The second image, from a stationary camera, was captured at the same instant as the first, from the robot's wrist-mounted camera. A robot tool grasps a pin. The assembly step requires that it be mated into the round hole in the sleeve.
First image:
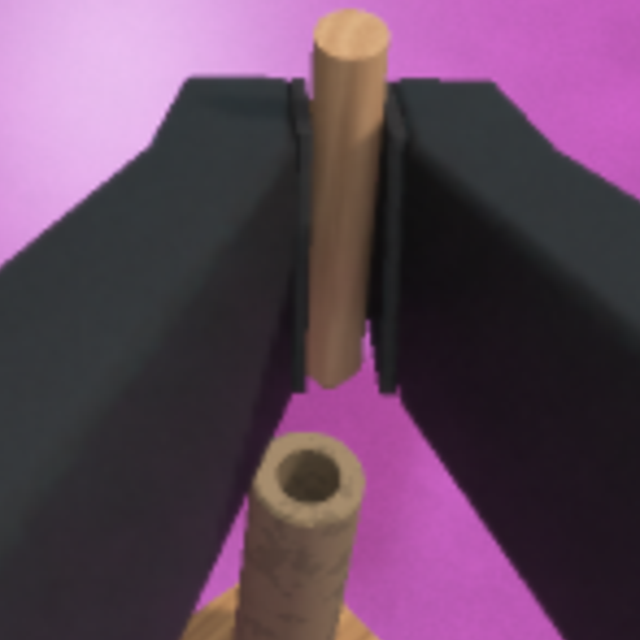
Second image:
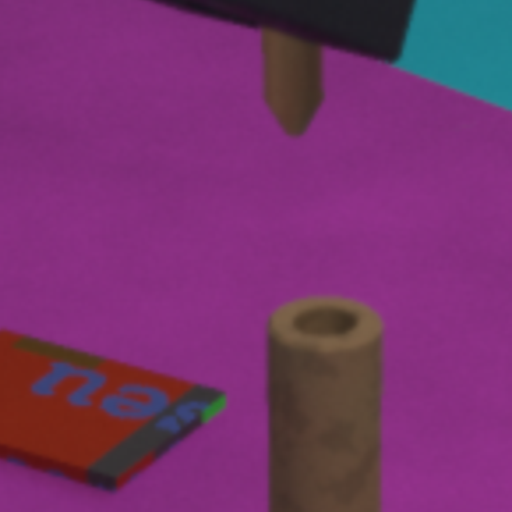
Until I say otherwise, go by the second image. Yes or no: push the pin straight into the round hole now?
No. Tilt the pin's tail end 3° nearer to the camera, pivoting on its leading end. Shift the pin 2.5 mm to the right and 3.3 mm further from the camera. Then guide it straight in.
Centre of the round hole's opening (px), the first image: (308, 475)
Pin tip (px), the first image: (329, 381)
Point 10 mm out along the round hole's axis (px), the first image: (318, 410)
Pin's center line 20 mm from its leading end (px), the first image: (339, 214)
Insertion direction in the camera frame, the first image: [-0.05, 0.69, 0.72]
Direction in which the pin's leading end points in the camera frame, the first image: [0.01, 0.71, 0.71]
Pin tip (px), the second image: (295, 132)
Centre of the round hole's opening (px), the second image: (324, 320)
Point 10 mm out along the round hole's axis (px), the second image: (324, 217)
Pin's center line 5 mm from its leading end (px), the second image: (293, 77)
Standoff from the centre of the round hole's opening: 19.6 mm
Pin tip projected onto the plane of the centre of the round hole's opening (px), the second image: (296, 337)
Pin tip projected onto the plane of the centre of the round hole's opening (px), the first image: (308, 514)

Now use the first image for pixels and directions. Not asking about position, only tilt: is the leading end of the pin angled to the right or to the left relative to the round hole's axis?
Right

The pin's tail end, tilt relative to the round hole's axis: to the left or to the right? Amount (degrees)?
3° left
